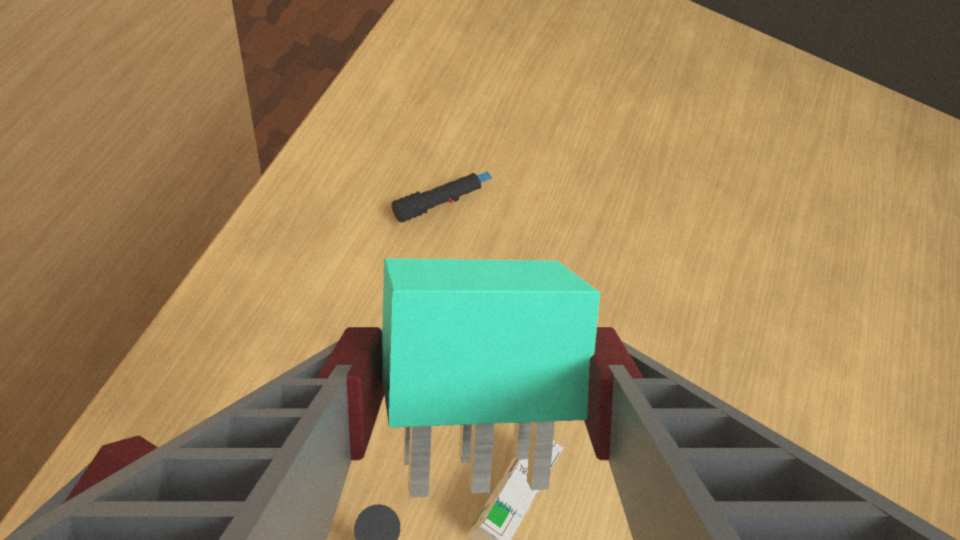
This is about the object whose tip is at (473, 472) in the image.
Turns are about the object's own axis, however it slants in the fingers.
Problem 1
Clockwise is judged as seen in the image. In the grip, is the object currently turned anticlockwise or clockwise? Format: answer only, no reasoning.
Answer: anticlockwise

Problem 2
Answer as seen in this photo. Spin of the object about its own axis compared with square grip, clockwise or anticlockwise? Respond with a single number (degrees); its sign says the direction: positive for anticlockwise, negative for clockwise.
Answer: 11
